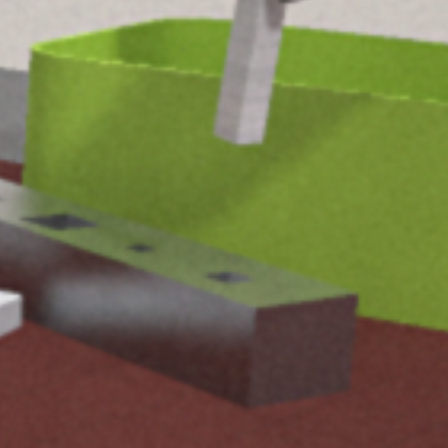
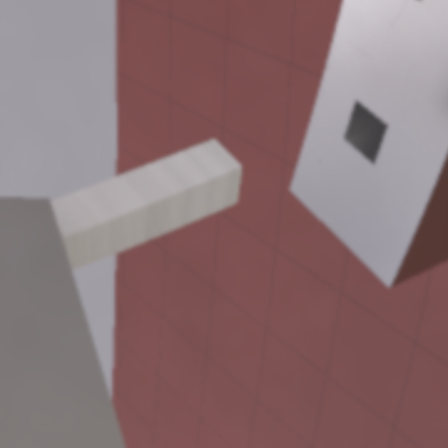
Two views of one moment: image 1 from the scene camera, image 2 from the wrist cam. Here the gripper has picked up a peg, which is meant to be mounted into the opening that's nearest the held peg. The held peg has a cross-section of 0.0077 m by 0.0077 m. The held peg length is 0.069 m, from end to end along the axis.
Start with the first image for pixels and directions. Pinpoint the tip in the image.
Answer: x=237, y=138

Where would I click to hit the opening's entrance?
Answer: x=228, y=277

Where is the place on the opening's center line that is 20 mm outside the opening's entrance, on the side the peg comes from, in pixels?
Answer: x=235, y=190

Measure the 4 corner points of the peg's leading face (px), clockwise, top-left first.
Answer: x=213, y=133, x=239, y=131, x=262, y=142, x=236, y=144

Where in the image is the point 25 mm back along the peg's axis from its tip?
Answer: x=256, y=28

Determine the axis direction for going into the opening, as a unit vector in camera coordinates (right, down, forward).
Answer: [-0.05, 0.98, 0.22]

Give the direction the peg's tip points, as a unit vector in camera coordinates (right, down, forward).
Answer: [-0.12, 0.94, 0.33]

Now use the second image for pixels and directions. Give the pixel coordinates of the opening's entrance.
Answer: x=365, y=132

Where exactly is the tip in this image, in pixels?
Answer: x=225, y=171

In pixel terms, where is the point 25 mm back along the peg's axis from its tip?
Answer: x=88, y=225

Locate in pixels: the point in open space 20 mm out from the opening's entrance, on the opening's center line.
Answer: x=283, y=156

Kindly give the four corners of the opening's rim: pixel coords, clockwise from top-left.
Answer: x=355, y=98, x=388, y=125, x=374, y=165, x=343, y=138

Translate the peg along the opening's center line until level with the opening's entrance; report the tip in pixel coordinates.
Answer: x=362, y=130

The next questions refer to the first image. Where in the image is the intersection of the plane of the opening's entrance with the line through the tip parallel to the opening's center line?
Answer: x=226, y=277

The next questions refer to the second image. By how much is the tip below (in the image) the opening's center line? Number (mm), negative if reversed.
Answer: -0.5

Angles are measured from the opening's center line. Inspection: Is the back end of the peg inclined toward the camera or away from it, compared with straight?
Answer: The back end is inclined 6° away from the camera.

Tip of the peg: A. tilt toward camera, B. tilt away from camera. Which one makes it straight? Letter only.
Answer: B

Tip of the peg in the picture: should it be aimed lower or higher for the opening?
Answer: lower

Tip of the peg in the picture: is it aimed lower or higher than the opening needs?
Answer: higher
